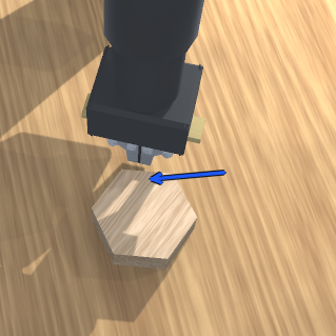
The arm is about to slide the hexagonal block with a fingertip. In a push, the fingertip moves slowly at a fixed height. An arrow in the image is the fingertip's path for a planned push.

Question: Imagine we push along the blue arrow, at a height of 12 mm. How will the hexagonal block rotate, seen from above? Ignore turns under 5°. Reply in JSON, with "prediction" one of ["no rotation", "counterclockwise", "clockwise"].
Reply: {"prediction": "counterclockwise"}
